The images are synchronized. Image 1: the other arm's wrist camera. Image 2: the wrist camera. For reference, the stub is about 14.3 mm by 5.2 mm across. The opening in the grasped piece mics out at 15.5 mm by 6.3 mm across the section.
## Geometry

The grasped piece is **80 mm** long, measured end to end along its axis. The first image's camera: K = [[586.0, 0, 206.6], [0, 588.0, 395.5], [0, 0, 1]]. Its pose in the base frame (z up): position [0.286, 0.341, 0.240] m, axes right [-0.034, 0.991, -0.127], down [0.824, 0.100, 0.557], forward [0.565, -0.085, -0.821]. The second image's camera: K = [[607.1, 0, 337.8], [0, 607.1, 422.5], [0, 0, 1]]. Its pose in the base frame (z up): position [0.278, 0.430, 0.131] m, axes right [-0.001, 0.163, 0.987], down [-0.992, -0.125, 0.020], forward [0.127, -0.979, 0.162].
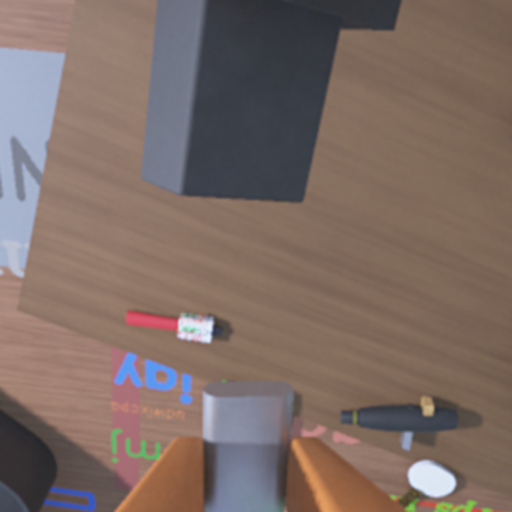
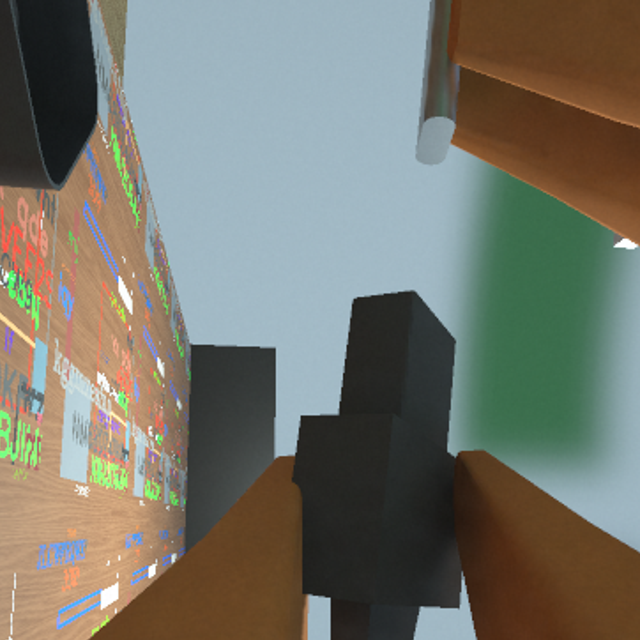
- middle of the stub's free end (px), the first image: [248, 388]
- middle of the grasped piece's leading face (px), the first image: [223, 191]
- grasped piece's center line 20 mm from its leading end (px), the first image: [250, 18]
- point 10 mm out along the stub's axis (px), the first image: [250, 329]
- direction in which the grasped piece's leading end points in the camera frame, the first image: [-0.15, 0.88, 0.45]
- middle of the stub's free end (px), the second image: [434, 142]
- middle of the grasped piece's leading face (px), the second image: [407, 319]
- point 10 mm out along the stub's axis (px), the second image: [429, 199]
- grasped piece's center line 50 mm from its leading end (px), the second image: [375, 627]
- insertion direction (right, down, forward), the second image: [0.10, -0.99, 0.10]
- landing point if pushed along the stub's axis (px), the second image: [422, 155]
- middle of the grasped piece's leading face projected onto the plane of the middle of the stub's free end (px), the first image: [221, 384]

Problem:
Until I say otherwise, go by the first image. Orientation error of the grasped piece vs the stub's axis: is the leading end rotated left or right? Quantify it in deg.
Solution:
left, 8.4 degrees

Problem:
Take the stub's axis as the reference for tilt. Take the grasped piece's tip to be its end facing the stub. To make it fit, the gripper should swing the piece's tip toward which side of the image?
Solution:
Right

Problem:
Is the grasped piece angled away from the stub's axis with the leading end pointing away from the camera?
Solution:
no

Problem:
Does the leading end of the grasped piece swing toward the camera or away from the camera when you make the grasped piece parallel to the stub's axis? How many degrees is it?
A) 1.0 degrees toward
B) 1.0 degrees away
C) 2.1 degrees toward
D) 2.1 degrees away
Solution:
D

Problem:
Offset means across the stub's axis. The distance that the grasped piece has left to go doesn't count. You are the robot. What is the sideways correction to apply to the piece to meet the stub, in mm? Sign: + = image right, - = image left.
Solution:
+4.4 mm

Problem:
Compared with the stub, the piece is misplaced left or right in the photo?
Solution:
Left

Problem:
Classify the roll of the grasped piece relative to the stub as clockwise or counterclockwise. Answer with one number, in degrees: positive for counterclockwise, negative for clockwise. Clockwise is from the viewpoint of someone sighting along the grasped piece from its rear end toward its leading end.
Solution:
29.5

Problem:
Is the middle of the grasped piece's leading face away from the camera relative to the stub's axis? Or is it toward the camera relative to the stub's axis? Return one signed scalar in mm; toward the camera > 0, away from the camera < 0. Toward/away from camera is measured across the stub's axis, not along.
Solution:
-1.1

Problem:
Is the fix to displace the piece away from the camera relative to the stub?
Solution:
No

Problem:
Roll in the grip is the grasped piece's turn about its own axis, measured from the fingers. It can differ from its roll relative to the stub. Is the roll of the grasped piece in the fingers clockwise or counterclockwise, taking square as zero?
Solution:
counterclockwise

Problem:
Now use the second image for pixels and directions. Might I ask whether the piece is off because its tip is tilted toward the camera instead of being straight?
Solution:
No
